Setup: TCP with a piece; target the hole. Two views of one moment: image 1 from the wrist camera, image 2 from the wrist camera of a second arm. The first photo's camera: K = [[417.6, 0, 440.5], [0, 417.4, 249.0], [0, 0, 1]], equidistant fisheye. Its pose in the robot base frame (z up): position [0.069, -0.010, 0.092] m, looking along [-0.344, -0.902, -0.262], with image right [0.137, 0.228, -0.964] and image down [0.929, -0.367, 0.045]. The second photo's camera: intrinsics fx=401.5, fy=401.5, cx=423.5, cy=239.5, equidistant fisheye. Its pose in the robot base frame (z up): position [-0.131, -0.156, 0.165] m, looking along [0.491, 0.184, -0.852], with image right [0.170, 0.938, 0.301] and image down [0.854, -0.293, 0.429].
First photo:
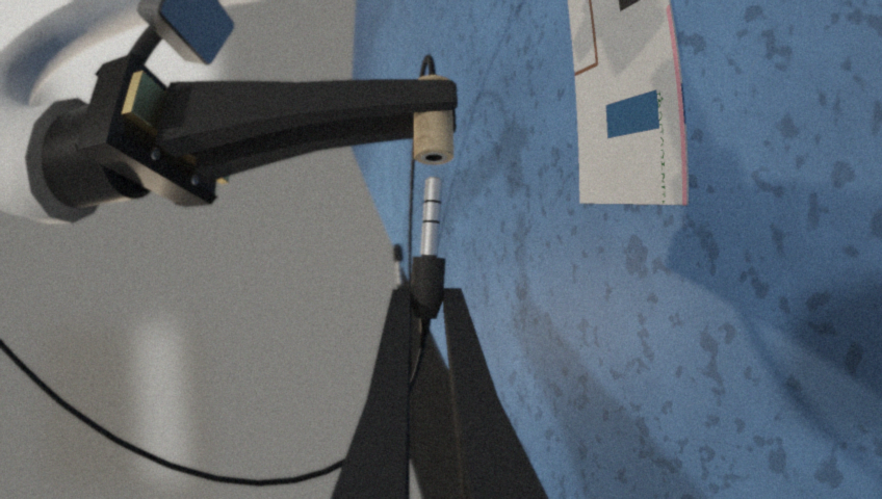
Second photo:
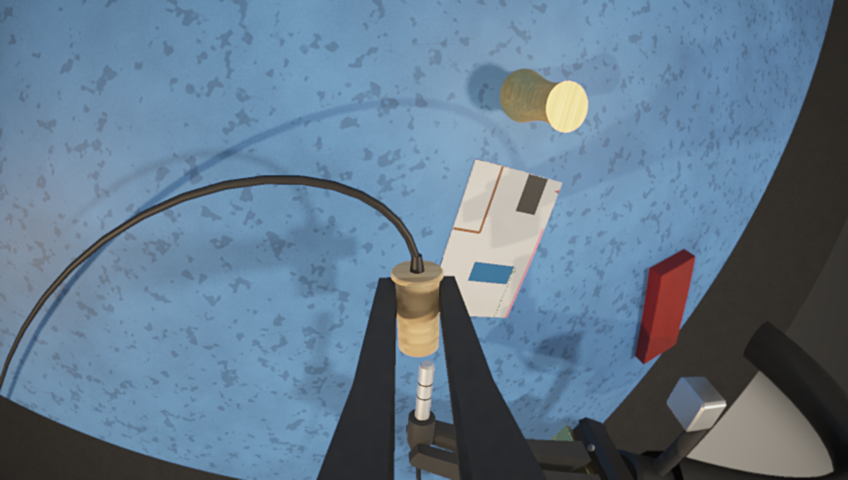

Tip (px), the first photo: [434, 178]
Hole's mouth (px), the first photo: [434, 157]
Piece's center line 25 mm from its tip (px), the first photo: [430, 244]
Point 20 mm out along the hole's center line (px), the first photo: [434, 206]
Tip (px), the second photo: [427, 363]
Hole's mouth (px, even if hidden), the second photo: [418, 345]
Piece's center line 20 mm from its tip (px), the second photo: [423, 400]
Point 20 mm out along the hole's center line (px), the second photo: [419, 382]
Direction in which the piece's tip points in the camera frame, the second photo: [0.07, -0.95, -0.30]
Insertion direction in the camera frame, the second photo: [-0.01, -0.92, -0.38]
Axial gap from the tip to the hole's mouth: 9.8 mm
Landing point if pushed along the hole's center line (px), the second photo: [427, 344]
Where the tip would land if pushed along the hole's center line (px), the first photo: [433, 154]
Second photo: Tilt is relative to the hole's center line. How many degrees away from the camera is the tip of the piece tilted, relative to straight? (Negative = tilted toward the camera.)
5°
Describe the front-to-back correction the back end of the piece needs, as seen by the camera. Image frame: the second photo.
Leaning away from the camera
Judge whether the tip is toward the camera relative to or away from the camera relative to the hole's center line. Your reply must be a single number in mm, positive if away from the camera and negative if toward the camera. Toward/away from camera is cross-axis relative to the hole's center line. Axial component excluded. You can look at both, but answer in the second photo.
0.1
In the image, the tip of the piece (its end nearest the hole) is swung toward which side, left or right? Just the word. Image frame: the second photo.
right
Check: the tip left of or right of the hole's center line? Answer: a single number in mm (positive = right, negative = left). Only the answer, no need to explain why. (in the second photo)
3.3
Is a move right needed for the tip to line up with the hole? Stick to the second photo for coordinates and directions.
No
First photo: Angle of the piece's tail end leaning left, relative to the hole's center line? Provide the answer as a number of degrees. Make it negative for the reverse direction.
5
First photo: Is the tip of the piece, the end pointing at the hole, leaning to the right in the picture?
Yes
